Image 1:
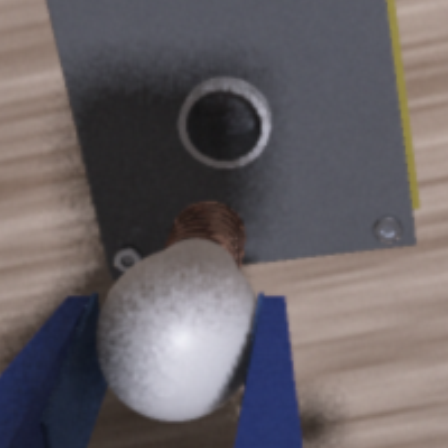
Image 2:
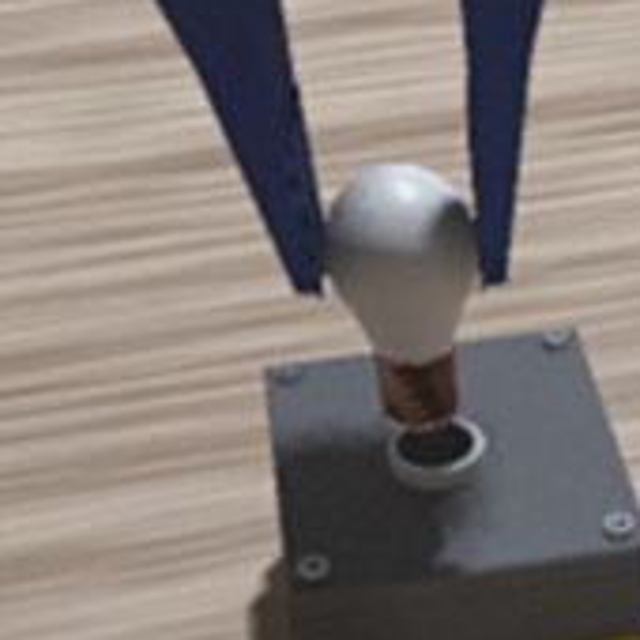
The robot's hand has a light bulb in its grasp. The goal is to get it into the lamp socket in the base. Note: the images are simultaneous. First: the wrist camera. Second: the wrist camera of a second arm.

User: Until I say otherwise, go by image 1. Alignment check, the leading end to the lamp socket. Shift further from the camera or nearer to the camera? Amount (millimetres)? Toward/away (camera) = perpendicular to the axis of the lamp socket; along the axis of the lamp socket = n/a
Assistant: 13.3 mm nearer

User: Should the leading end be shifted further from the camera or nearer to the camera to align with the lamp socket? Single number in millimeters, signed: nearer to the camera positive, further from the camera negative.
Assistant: 13.3

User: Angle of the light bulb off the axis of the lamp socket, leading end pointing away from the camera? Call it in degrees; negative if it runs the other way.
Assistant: -1

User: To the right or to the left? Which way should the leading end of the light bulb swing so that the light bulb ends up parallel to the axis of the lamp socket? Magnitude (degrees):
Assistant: 1° right

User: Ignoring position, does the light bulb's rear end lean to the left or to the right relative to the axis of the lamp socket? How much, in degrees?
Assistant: 1° right
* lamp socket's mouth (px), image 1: x=223, y=126
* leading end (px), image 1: x=209, y=232
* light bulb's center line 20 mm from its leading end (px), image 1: x=191, y=295
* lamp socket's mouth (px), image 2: x=435, y=443
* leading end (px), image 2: x=421, y=408
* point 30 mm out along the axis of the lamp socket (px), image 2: x=418, y=299
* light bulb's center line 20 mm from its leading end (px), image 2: x=408, y=305
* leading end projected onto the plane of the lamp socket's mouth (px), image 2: x=431, y=489
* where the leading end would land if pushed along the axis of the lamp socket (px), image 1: x=223, y=190
